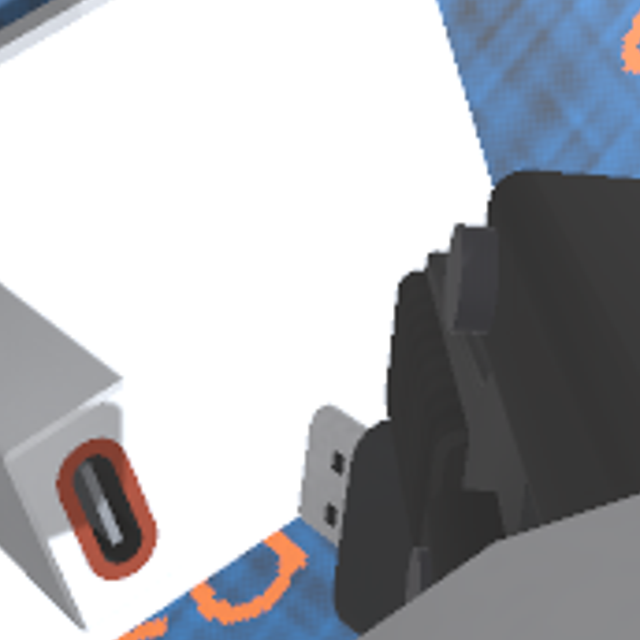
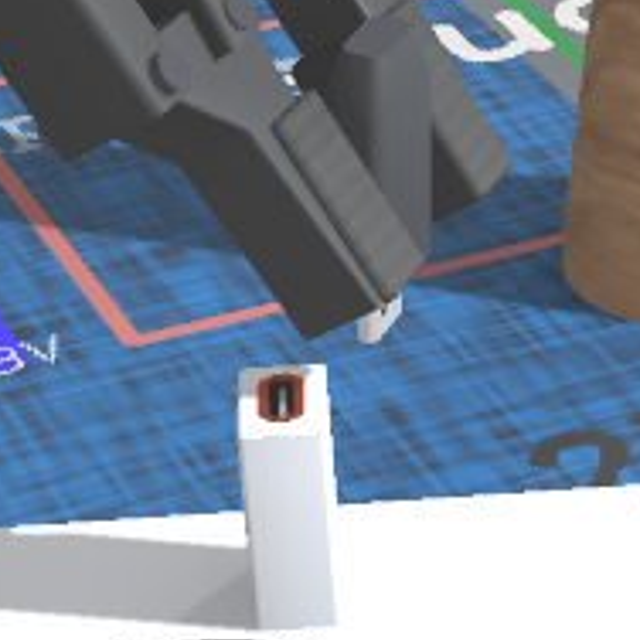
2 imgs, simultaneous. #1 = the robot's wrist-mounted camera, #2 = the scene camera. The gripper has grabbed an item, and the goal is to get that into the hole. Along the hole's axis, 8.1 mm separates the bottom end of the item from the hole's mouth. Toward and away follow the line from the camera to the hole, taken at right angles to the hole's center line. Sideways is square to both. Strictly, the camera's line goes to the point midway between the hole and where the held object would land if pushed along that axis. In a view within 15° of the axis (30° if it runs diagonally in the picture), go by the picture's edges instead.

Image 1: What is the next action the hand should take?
Swing the item's rear end 6° to the near side, pivoting on its leading end. Twist it 25° counterclockwise, as seen from its rear end. Move the item 10.8 mm toward the bottom of the picture and 4.2 mm to the near side. Then push it straight in.
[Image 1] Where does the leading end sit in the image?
(316,461)
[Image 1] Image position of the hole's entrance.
(107,509)
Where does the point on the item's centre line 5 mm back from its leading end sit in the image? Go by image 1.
(368,497)
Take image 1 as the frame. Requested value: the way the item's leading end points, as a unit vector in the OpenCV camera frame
[-0.50, -0.32, 0.80]
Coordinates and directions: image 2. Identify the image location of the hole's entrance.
(281,397)
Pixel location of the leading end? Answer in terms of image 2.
(379,325)
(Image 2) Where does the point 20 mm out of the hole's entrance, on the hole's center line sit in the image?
(267,239)
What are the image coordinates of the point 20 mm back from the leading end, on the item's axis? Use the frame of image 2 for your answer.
(378,172)
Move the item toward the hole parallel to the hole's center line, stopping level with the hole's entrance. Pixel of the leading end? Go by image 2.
(384,389)
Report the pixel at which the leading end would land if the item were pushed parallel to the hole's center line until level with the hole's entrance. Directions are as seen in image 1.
(247,411)
